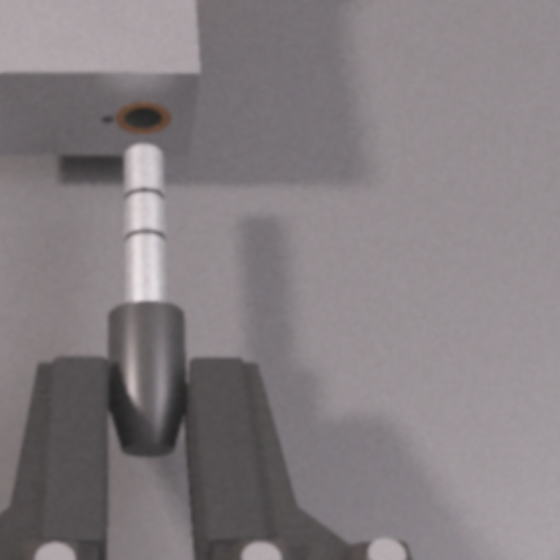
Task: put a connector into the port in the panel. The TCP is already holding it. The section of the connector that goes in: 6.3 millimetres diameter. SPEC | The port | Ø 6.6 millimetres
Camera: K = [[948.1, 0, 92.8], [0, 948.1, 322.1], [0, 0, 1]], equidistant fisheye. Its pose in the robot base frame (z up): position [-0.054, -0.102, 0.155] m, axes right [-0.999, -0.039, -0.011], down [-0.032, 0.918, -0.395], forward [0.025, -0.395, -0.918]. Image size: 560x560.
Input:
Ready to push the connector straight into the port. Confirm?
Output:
Yes. It's lined up and straight, so push it straight in.
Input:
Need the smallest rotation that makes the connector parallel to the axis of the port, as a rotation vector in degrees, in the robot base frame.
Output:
[0, 0, 0]
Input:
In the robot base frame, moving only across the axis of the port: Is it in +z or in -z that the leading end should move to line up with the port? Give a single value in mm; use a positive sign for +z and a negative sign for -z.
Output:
0
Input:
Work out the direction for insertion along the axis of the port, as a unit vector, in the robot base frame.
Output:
[0.03, -1.00, 0.00]
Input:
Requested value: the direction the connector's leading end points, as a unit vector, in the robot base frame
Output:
[0.03, -1.00, 0.01]
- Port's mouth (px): [143, 118]
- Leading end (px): [143, 150]
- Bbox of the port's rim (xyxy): [123, 107, 162, 129]
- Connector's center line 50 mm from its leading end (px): [147, 442]
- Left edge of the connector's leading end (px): [130, 151]
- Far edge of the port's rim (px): [143, 129]
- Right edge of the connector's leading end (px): [156, 150]
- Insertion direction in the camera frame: [0.01, -0.92, 0.40]
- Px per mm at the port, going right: 5.9
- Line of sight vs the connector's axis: 57 degrees
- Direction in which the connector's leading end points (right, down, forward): [0.01, -0.92, 0.39]
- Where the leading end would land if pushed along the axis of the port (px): [143, 118]
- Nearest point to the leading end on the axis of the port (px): [143, 150]
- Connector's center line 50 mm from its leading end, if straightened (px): [146, 442]
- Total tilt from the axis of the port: 0 degrees
